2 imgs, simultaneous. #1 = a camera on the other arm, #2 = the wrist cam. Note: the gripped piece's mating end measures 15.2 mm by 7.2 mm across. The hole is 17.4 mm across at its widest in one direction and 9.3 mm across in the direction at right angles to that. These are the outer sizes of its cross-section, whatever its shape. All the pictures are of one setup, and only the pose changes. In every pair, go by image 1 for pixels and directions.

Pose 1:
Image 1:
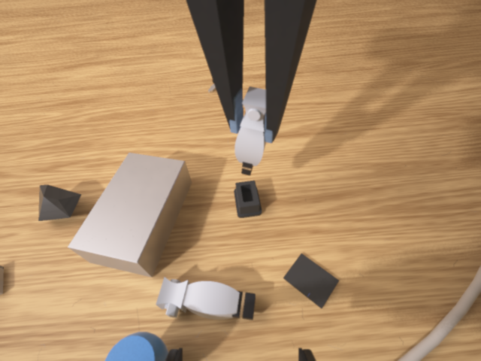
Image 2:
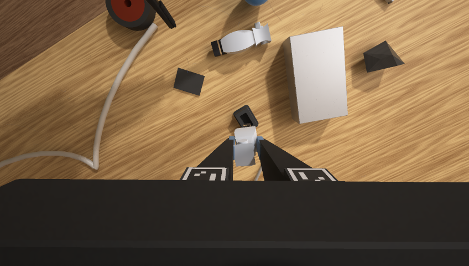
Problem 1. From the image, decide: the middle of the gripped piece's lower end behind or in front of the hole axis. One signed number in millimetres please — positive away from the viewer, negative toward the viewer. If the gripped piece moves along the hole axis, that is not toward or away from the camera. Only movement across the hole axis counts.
5
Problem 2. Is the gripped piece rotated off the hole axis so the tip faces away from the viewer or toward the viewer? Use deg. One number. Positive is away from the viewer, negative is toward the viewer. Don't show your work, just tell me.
-1
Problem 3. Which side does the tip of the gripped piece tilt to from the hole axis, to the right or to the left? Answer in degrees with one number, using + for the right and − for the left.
-7
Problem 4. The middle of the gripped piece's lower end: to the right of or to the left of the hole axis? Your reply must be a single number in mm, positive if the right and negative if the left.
1
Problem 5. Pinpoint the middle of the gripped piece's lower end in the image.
(247, 167)
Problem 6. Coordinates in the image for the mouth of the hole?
(247, 193)
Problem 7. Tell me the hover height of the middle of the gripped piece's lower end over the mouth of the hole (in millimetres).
28 mm

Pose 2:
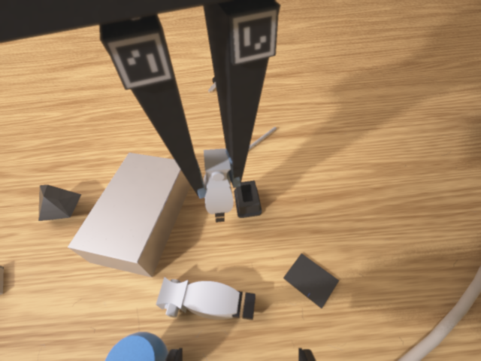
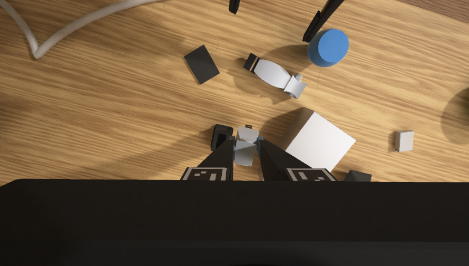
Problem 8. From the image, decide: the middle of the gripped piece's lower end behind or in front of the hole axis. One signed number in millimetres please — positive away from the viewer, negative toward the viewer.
-17
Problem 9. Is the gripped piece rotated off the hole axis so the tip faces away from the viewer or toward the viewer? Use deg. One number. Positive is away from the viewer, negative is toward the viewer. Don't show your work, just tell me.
-2
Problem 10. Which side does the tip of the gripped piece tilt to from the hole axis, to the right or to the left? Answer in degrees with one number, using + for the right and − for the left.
-5
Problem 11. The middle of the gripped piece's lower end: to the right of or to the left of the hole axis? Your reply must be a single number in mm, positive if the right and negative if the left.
-25
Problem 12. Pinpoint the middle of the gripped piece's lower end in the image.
(219, 214)
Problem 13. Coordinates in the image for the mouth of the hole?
(247, 193)
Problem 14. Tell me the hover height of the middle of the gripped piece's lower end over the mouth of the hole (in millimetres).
1 mm

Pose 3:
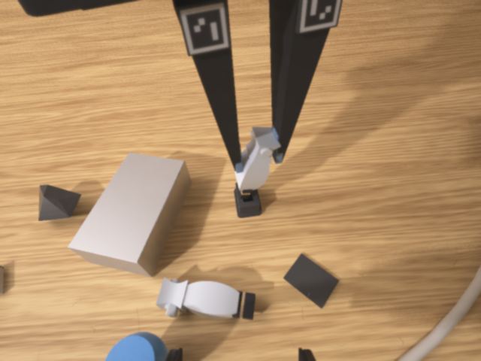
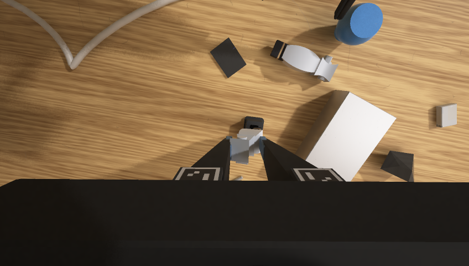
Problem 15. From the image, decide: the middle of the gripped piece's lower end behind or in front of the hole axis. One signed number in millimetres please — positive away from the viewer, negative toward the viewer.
-1
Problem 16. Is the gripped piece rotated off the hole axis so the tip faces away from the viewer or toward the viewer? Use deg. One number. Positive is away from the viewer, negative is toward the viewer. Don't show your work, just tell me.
-1
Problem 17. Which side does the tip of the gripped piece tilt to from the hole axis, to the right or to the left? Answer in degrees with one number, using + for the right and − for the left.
-17
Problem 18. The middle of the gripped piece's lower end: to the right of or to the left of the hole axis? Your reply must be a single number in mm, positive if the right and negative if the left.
-5
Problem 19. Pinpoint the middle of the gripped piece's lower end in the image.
(241, 191)
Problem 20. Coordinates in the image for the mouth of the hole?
(247, 193)
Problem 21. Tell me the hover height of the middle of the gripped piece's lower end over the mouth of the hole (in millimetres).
3 mm

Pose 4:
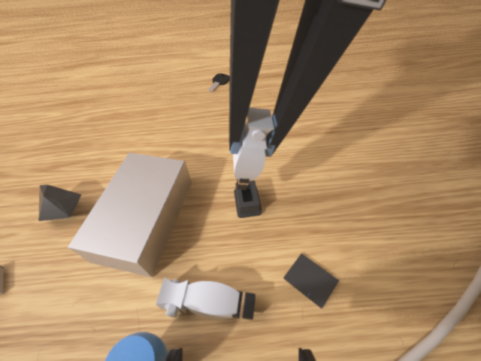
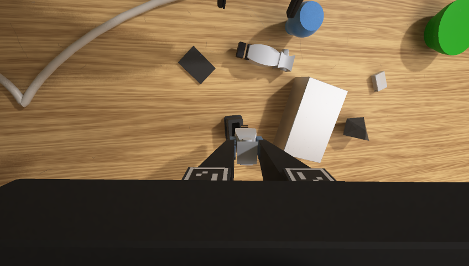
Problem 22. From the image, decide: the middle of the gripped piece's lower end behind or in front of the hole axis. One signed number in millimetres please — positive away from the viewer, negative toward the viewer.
-3
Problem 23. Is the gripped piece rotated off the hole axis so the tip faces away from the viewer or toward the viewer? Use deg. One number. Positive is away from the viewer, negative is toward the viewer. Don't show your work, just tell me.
-1
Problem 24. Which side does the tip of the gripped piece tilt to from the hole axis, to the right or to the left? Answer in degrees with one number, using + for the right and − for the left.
-12
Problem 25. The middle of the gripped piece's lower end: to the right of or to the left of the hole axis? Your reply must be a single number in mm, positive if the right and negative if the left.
-5
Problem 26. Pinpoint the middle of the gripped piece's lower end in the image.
(241, 182)
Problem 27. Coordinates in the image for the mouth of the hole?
(247, 193)
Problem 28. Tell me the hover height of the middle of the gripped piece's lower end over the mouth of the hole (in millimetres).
19 mm
